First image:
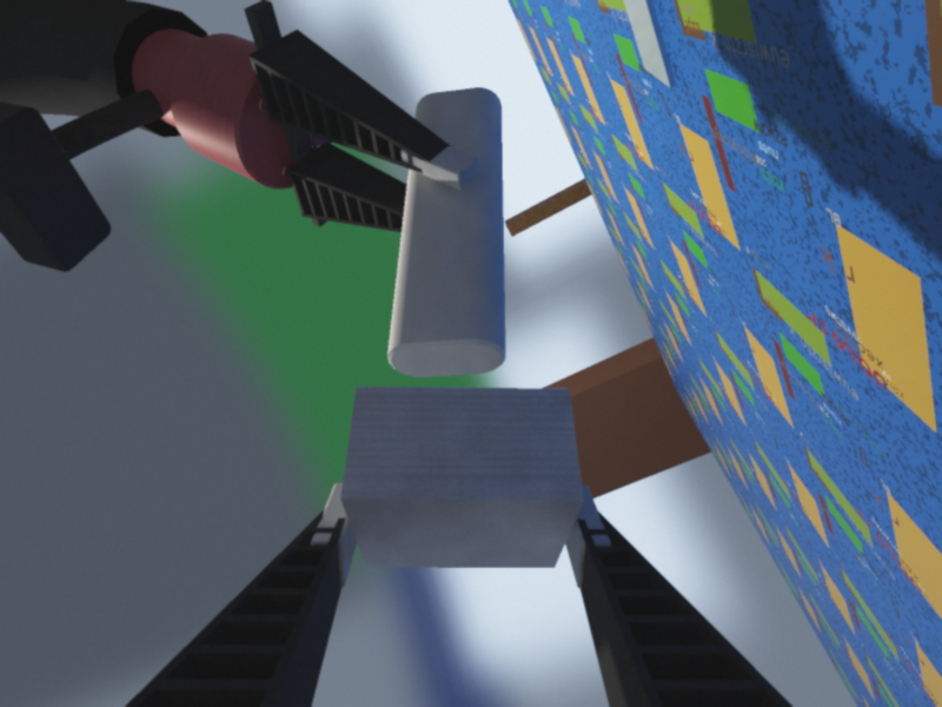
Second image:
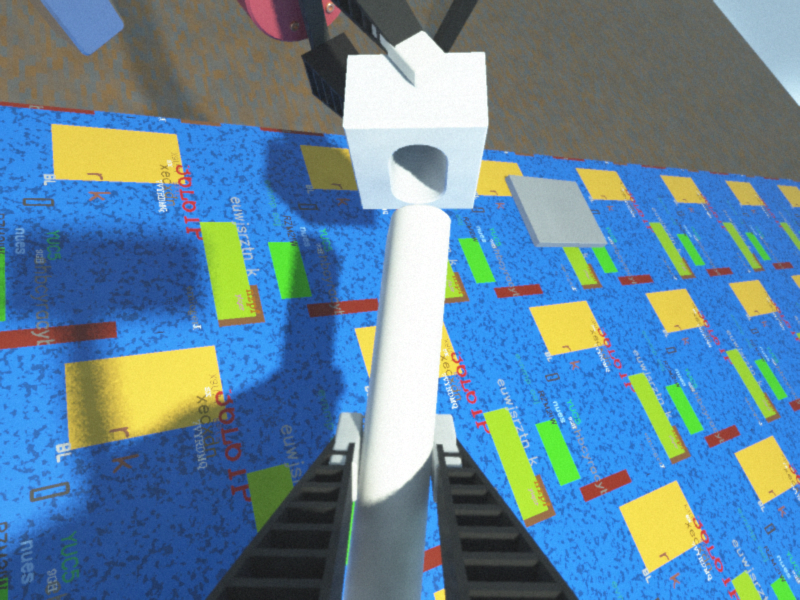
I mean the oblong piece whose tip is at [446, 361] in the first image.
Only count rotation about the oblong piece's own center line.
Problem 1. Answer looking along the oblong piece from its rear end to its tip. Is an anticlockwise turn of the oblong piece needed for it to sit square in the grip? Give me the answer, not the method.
Yes
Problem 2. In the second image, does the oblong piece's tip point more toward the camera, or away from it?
Away
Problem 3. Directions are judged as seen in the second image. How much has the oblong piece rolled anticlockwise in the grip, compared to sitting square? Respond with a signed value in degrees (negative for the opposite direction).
-5.8
